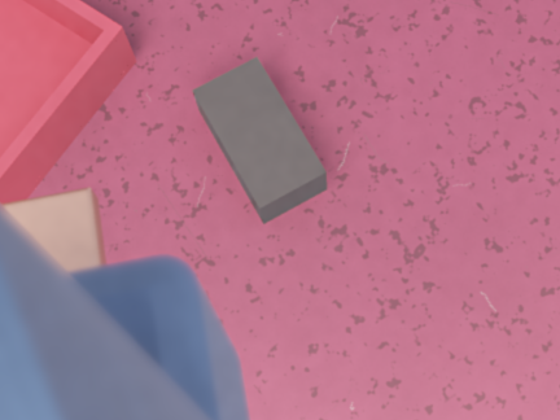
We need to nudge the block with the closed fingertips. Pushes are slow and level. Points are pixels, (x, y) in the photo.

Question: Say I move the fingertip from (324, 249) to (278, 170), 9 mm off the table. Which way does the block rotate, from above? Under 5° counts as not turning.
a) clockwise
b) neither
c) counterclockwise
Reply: b
